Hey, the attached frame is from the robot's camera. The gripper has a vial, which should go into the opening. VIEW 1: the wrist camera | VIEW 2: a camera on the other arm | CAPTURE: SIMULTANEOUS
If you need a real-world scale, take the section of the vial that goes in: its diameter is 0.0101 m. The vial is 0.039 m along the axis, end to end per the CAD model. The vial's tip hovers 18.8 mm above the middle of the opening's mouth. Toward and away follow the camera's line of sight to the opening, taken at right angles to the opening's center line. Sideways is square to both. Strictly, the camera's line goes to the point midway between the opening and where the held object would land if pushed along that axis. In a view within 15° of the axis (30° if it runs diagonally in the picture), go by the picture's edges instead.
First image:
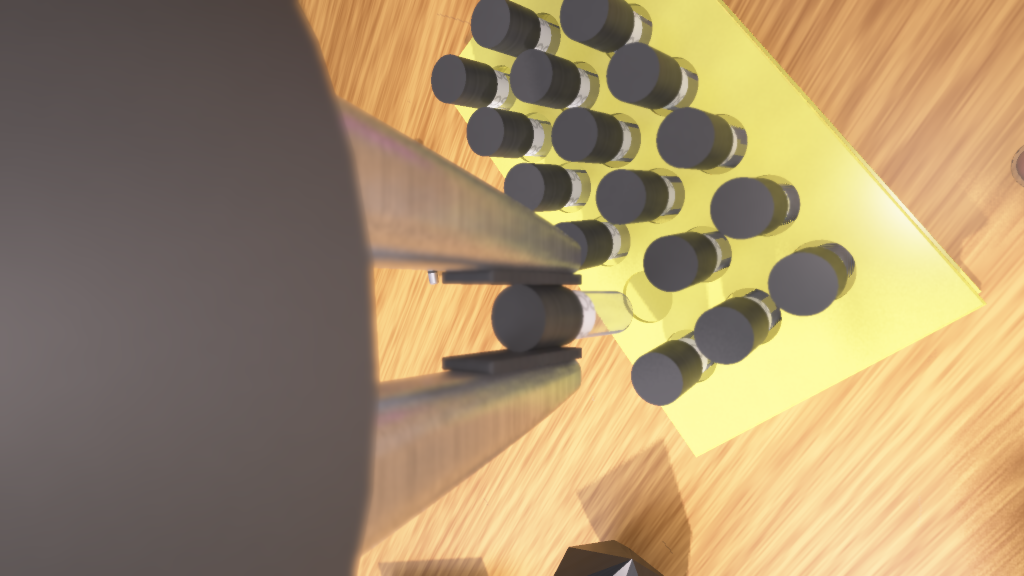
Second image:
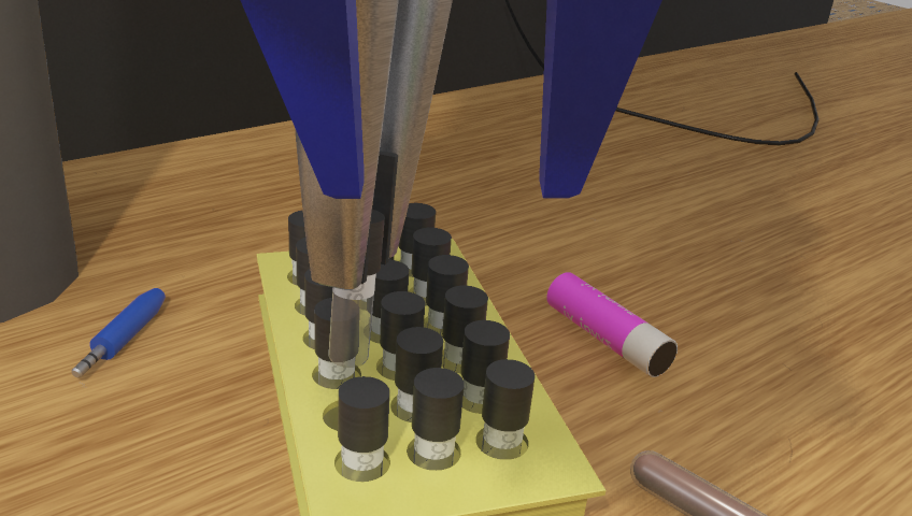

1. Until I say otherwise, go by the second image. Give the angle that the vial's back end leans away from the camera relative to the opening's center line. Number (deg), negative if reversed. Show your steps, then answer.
Leading end at (348, 358)
10 mm back along its center line: (351, 323)
If it were straight, that would be at (348, 325)
The difference has a component of 3.0 px further from the camera
At about 2.23 px/mm, that's 3.0 / 2.23 = 1.3 mm
Its back end leans asin(1.3 / 10) = 7° that way, so its leading end points nearer to the camera
Final answer: 7

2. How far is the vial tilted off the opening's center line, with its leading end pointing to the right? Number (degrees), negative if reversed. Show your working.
Leading end at (348, 358)
10 mm back along its center line: (351, 323)
If it were straight, that would be at (348, 325)
The difference has a component of 2.2 px to the right
At about 4.05 px/mm, that's 2.2 / 4.05 = 0.5 mm
Its back end leans asin(0.5 / 10) = 3° that way, so its leading end points to the left
Final answer: -3

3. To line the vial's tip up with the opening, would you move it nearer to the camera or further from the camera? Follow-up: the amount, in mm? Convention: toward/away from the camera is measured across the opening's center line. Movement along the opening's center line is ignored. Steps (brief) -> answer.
The second image: leading end at (348, 358), opening at (348, 415)
The first image: leading end at (614, 312), opening at (647, 296)
Let g be the gap along the axis, d the offset away from the second image's camera, and s the offset to the right in the second image
s ≈ -0.3 mm
In the second image it looks 14.1 mm out along the axis: 0.77 g + 0.63 d = 14.1
In the first image it looks 0.7 mm across the axis (down is positive): -1.0 d - 0.07 s = 0.7
Solving: g = 18.9 mm, d = -0.7 mm
Final answer: Further, 0.7 mm
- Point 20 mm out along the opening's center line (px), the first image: (612, 310)
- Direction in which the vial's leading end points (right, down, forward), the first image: [0.58, 0.01, 0.81]
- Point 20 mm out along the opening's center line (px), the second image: (349, 353)
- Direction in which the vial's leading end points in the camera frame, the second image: [-0.11, 0.93, 0.36]
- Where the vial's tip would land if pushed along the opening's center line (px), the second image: (347, 416)
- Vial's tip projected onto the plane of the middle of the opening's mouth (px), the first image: (647, 299)
